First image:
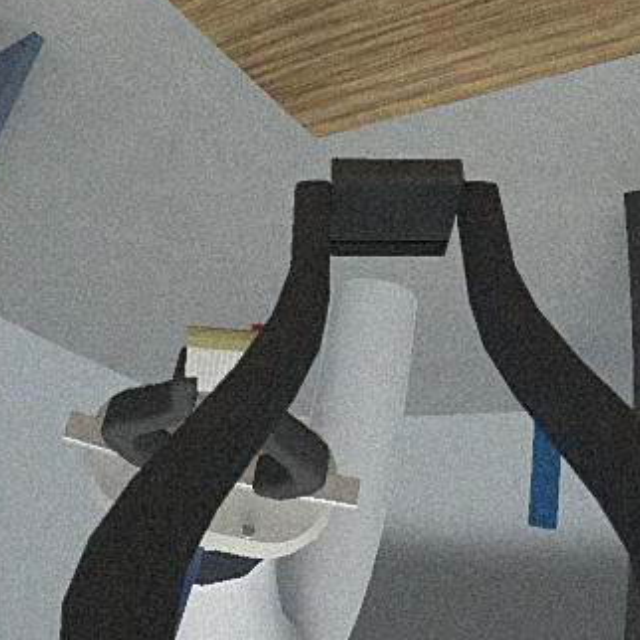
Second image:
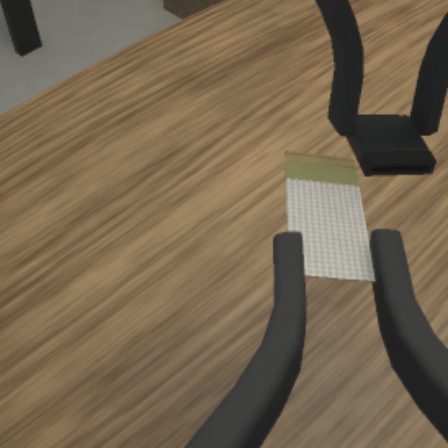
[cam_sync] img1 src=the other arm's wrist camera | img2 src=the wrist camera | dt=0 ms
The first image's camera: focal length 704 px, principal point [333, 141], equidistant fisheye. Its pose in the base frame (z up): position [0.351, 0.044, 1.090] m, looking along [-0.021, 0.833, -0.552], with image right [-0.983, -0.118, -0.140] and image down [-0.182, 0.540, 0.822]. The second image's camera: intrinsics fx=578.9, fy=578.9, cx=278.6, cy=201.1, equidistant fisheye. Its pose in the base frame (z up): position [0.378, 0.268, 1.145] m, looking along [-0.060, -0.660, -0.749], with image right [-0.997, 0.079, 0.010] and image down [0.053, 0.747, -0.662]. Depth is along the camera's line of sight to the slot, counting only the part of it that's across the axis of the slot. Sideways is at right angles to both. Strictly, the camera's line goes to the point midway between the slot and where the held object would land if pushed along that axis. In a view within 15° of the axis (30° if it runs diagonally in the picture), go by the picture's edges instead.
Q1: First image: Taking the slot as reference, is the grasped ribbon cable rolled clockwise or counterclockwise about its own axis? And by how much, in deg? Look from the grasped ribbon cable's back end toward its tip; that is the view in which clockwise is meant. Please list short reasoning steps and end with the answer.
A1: Across its tip, its midline runs from [189, 326] to [274, 333]
Matched to the slot, that would run from [189, 325] to [274, 334]
So it's rolled about 2° clockwise
Answer: 2 deg clockwise
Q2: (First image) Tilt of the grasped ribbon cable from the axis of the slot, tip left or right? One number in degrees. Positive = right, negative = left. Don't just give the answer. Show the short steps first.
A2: Tip at [231, 330]
20 mm back along its center line: [225, 366]
If it were straight, that would be at [242, 367]
The difference has a component of 17.5 px left
At about 4.67 px/mm, that's 17.5 / 4.67 = 3.7 mm
Its back end leans asin(3.7 / 20) = 11° that way, so its tip points right
Answer: 11
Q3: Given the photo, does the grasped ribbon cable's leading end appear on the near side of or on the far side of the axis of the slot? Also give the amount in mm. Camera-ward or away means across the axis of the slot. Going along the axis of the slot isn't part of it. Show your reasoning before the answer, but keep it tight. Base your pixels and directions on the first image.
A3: The first image: tip at [231, 330], slot at [387, 245]
The second image: tip at [319, 155], slot at [401, 169]
Let g be the gap along the axis, d the offset away from the first image's camera, and s the offset to the right in the first image
s ≈ -29.6 mm
In the first image it looks 20.2 mm out along the axis: 0.51 g - 0.84 d - 0.19 s = 20.2
In the second image it looks -12.1 mm out along the axis: 0.72 g + 0.53 d + 0.45 s = -12.1
Solving: g = 10.0 mm, d = -11.3 mm
Answer: 11.3 mm to the near side
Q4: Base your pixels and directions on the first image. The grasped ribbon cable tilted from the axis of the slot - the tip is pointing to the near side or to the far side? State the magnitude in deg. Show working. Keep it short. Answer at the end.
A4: Tip at [231, 330]
20 mm back along its center line: [225, 366]
If it were straight, that would be at [242, 367]
The difference has a component of 0.9 px to the far side
At about 4.33 px/mm, that's 0.9 / 4.33 = 0.2 mm
Its back end leans asin(0.2 / 20) = 1° that way, so its tip points to the near side
Answer: 1 deg to the near side
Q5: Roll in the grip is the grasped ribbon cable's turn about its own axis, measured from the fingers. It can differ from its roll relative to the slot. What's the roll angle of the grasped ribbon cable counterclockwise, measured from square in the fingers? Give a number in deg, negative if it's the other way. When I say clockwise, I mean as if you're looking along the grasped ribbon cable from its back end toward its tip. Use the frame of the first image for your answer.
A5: -10
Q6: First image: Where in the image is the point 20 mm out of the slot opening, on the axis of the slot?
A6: [380, 293]
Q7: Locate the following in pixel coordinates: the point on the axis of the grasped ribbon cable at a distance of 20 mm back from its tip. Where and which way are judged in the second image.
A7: [326, 213]
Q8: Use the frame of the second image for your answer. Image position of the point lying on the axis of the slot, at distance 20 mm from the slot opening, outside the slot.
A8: [429, 219]
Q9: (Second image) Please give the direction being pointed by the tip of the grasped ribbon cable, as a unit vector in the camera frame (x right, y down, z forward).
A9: [-0.01, -0.67, 0.74]
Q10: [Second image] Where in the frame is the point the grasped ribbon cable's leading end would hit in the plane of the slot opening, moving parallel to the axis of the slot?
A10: [309, 130]
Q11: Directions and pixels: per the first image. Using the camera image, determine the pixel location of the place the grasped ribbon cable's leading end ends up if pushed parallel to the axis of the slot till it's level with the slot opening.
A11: [225, 307]
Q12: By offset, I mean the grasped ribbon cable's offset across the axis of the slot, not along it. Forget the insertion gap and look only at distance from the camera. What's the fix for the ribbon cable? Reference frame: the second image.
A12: Move it away from the camera.
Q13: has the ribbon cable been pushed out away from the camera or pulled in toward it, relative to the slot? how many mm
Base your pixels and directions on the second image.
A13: pulled in toward the camera, 26.7 mm
